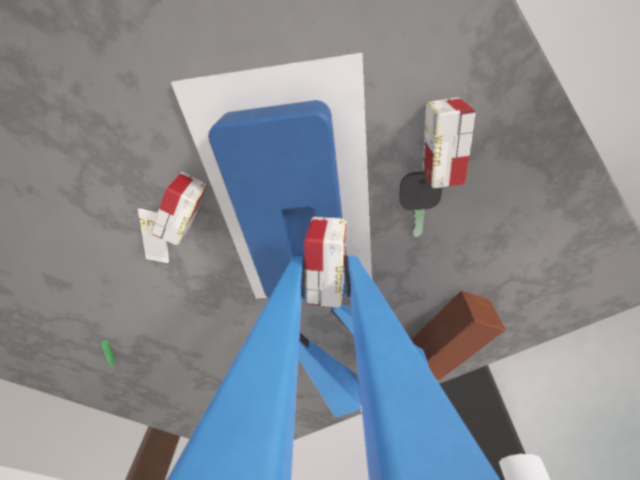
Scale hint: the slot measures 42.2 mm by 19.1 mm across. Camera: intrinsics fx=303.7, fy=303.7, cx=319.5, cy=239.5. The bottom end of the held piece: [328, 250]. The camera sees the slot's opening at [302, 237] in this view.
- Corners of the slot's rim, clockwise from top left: [280, 211], [311, 208], [321, 260], [293, 262]
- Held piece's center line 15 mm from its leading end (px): [325, 266]
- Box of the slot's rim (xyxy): [280, 208, 321, 262]
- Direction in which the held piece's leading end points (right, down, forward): [0.13, -0.53, 0.84]
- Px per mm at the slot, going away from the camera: 1.2
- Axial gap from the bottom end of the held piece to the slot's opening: 24 mm
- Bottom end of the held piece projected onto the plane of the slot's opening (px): [328, 225]
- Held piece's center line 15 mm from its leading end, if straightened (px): [328, 268]
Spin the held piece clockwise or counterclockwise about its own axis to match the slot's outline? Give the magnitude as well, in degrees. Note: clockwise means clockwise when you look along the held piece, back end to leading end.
7 degrees counterclockwise
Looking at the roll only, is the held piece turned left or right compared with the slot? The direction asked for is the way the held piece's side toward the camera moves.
Right
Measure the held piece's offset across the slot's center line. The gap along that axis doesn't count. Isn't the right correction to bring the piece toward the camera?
No
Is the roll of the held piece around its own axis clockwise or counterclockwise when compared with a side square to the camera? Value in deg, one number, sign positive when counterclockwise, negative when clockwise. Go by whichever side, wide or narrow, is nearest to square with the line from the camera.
9
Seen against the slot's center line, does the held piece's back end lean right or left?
Left
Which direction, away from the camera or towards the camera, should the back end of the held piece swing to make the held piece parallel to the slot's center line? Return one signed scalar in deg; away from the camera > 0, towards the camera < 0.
6
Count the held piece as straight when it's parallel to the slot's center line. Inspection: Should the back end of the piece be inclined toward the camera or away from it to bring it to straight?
The back end should be inclined 6° away from the camera.
